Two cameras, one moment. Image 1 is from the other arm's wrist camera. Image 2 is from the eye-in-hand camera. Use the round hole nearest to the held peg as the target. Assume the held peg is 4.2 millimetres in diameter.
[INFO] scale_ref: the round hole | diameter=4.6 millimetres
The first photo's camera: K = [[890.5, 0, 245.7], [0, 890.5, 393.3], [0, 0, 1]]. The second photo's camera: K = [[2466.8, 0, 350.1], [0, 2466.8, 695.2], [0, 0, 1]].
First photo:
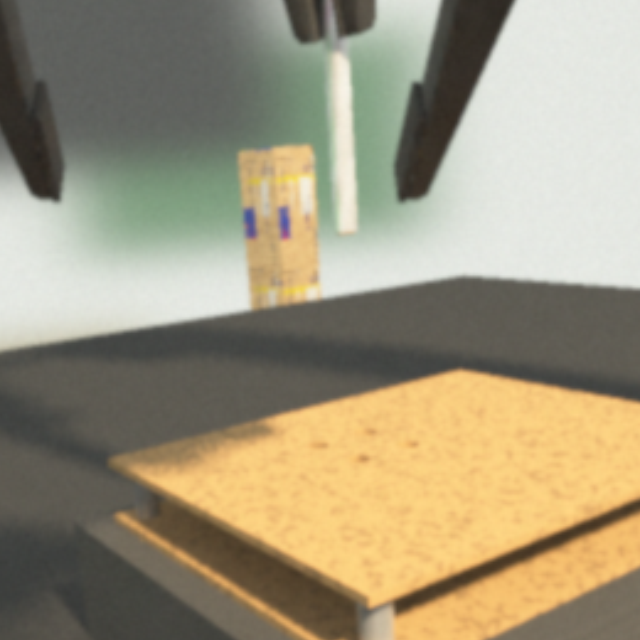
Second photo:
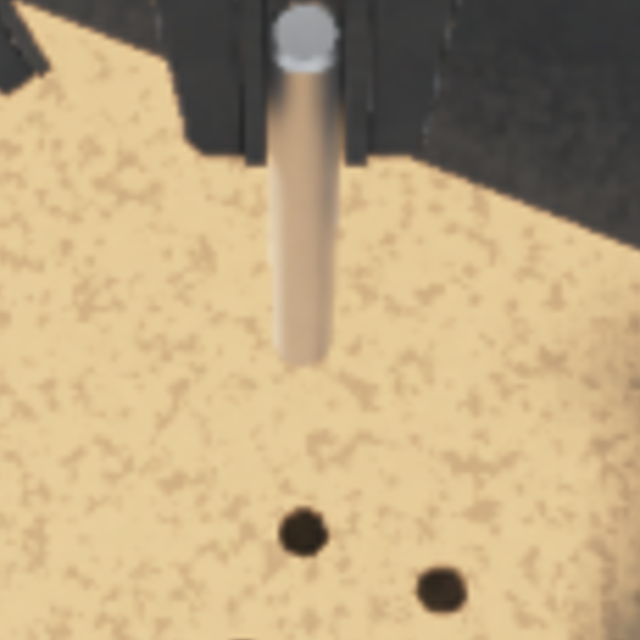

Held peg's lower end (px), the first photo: (346, 233)
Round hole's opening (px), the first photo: (358, 459)
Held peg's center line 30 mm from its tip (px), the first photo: (336, 60)
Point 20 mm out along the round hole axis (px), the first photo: (352, 358)
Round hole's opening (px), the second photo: (304, 532)
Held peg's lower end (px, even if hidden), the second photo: (303, 340)
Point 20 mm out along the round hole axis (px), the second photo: (303, 454)
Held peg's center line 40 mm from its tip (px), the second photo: (305, 56)
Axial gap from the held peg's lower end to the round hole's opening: 43.3 mm
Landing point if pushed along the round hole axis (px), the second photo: (304, 532)
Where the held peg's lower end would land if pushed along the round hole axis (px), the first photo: (357, 459)
